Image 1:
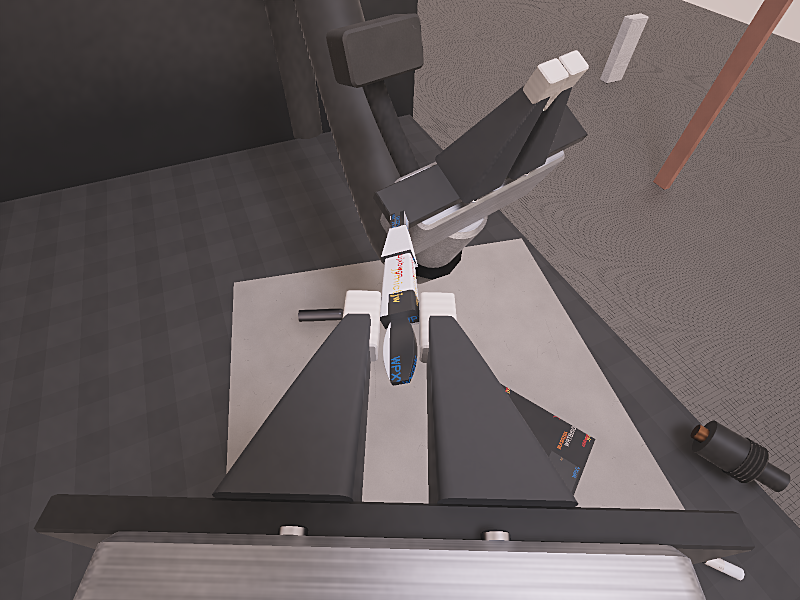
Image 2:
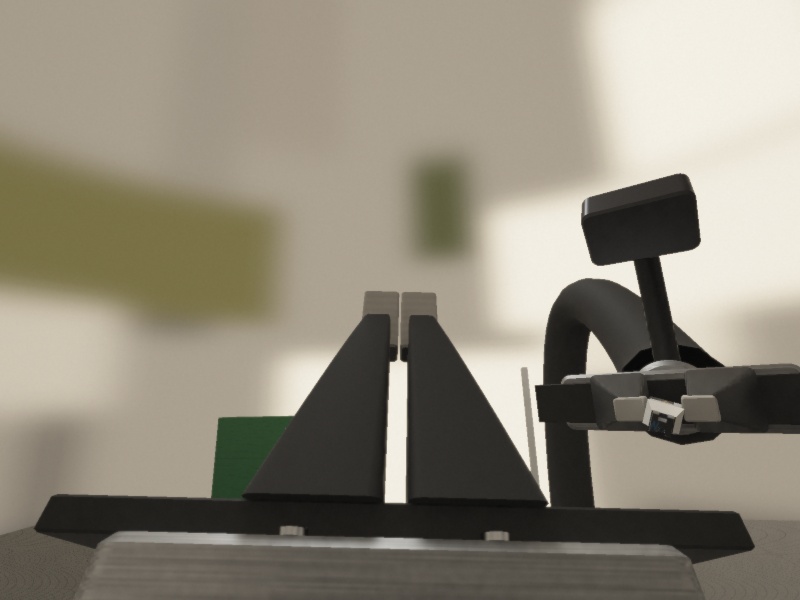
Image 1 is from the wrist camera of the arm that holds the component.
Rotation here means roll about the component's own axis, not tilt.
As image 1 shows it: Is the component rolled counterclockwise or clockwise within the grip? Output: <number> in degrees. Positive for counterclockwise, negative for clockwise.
19

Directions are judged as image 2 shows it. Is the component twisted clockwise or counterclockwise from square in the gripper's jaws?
Clockwise

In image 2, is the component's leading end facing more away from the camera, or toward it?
Toward

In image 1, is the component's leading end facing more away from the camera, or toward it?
Away
